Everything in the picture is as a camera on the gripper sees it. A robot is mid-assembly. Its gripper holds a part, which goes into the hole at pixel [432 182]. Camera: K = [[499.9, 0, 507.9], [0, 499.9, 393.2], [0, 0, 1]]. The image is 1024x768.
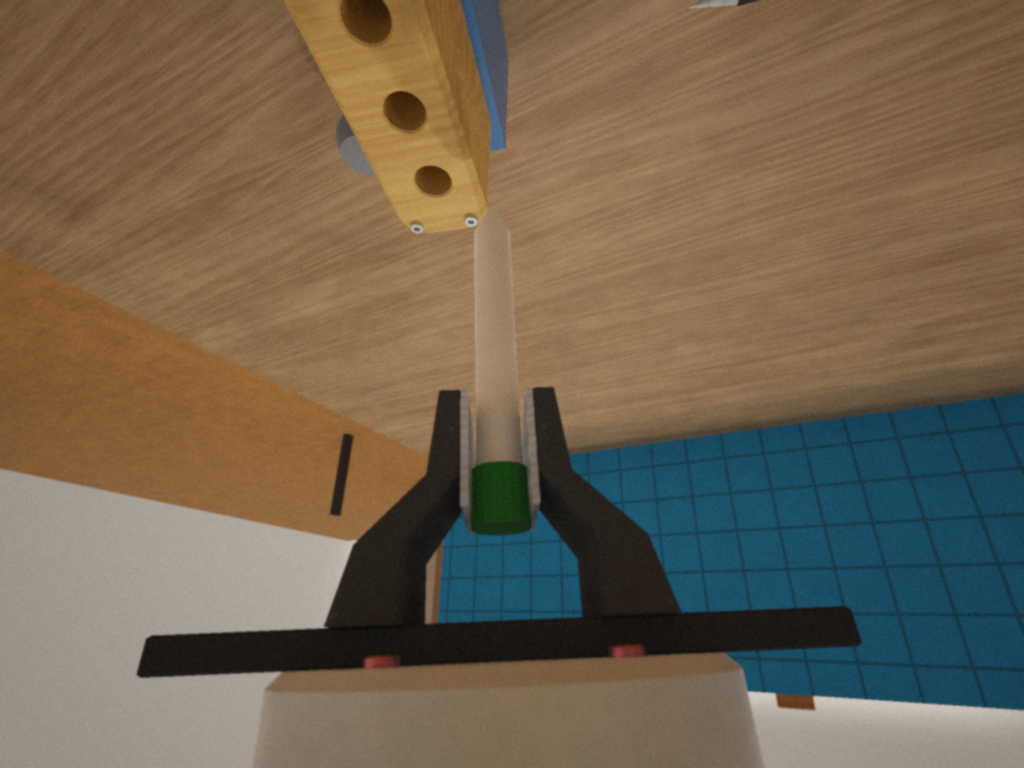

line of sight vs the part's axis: 42 degrees
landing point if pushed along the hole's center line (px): (492, 183)
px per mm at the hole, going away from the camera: 2.8
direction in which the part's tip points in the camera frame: [-0.04, -0.88, 0.46]
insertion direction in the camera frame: [0.02, -0.91, 0.42]
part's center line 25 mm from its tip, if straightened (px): (487, 285)
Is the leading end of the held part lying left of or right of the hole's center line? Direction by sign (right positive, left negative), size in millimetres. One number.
17.0
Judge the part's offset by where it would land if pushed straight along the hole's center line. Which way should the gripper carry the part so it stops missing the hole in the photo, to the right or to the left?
It should carry it to the left.
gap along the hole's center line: 11.2 mm
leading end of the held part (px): (491, 212)
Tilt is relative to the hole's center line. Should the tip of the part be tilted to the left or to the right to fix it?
The tip should be tilted to the right.
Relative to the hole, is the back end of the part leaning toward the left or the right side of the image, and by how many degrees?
Toward the right side, 3 degrees
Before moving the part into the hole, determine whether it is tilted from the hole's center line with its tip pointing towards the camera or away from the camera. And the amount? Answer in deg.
3 degrees away
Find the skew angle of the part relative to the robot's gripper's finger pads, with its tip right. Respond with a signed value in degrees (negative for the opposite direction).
0
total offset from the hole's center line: 17.2 mm
